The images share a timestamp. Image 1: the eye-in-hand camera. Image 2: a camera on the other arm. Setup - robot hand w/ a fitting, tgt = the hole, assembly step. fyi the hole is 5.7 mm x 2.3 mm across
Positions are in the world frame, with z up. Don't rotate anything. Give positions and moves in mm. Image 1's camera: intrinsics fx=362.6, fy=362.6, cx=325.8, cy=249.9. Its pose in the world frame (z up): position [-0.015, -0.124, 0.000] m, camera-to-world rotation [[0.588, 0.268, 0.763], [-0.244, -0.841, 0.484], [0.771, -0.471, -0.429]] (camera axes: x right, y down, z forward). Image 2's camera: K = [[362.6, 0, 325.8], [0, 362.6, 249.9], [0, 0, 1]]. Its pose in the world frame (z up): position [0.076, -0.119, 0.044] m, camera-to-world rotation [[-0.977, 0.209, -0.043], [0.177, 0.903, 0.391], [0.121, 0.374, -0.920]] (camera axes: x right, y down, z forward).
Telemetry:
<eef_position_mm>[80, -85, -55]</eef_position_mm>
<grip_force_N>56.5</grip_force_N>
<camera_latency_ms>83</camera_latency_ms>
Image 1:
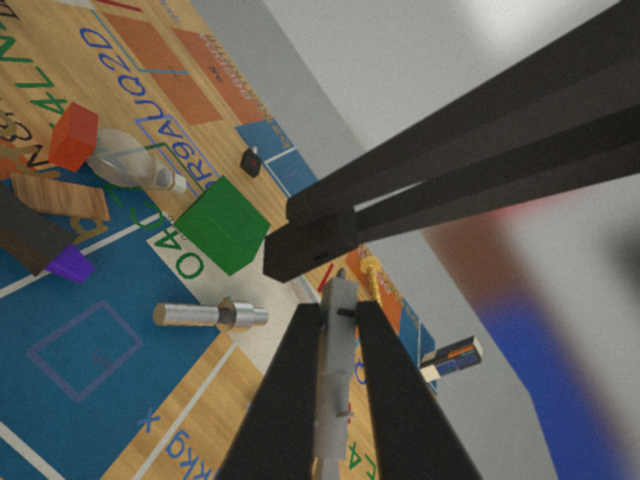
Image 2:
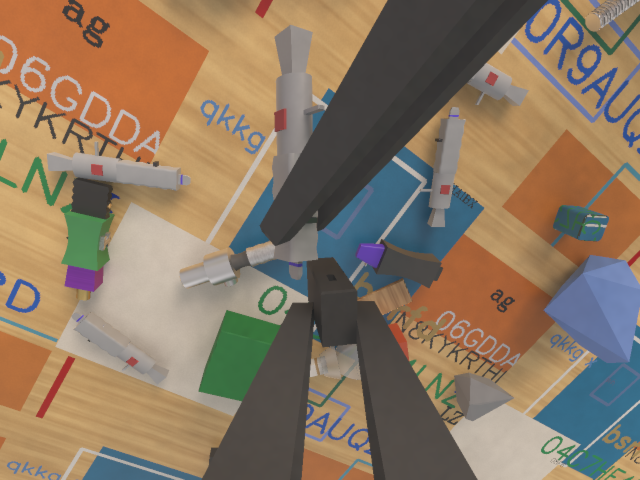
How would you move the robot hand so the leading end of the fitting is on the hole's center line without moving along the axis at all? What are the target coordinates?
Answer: [70, -83, -55]
